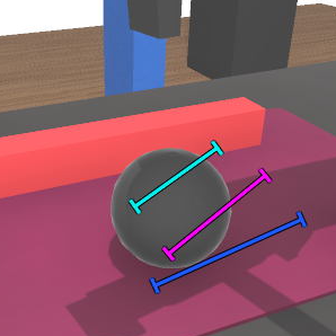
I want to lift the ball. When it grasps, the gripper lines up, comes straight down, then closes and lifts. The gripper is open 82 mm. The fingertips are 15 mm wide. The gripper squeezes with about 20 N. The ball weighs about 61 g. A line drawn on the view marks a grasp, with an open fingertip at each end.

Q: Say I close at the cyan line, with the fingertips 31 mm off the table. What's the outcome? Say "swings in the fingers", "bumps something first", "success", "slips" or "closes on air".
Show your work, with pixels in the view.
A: Open fingertips: (134, 206) and (217, 147)
Way in: a finger hits the ball at (148, 167).
Answer: bumps something first
